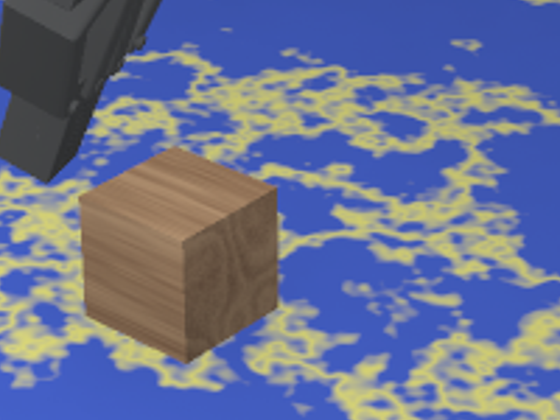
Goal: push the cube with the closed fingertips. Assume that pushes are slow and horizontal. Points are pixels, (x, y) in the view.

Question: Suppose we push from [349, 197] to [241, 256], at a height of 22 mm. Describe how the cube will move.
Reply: It slides, and turns clockwise by about 40° (seen from above).
